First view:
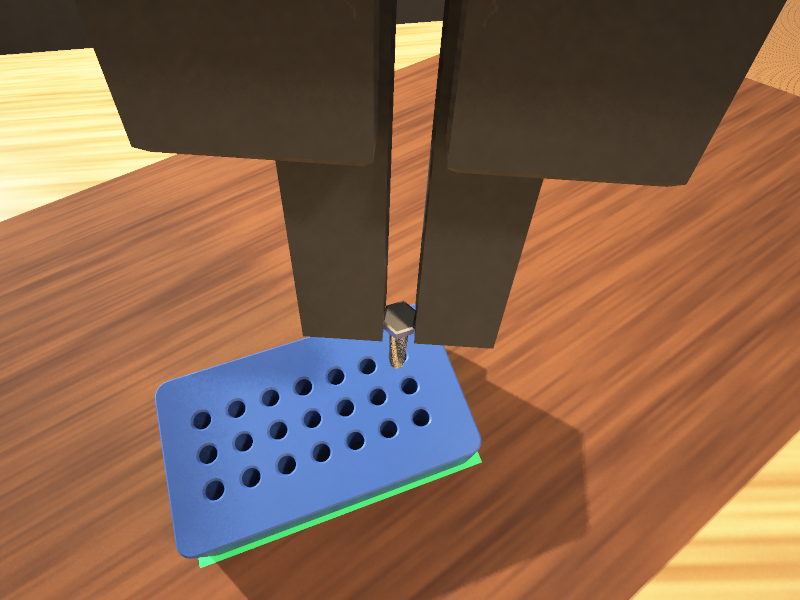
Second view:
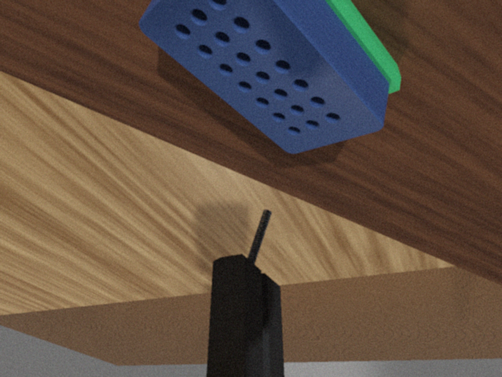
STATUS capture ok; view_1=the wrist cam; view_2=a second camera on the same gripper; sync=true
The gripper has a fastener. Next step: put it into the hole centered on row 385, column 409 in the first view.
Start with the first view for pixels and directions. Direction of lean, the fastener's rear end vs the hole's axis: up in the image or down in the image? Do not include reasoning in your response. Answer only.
Down
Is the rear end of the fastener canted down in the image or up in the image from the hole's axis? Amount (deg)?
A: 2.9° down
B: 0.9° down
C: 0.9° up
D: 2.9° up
A
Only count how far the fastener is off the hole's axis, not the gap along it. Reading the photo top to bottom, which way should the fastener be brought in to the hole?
Toward the top
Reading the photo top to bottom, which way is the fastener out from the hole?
Toward the bottom
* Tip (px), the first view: (397, 361)
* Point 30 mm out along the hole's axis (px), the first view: (414, 346)
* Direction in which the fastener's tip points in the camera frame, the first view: [-0.03, 0.38, 0.92]
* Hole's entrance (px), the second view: (312, 124)
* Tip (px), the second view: (267, 211)
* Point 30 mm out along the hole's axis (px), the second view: (292, 199)
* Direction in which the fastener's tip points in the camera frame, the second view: [0.32, -0.86, 0.39]
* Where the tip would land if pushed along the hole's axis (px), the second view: (294, 119)
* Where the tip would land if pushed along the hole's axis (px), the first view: (395, 406)
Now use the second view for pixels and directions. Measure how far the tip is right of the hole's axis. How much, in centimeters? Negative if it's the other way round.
-0.7
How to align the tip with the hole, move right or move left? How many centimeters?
0.7 cm right
